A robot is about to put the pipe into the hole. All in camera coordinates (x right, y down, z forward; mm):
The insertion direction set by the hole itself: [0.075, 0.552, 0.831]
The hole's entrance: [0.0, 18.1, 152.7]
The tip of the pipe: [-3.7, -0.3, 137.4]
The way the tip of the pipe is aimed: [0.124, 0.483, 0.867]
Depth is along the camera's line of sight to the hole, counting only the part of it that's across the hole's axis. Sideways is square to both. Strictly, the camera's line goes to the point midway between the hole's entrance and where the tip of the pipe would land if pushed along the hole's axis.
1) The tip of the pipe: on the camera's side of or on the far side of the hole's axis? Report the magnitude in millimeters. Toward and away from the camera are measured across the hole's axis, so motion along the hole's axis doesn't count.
far side, 7 mm
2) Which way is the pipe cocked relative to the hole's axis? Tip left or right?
right
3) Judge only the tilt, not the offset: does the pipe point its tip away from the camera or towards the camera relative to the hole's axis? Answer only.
away
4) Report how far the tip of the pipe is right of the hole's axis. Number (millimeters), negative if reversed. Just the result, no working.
-1
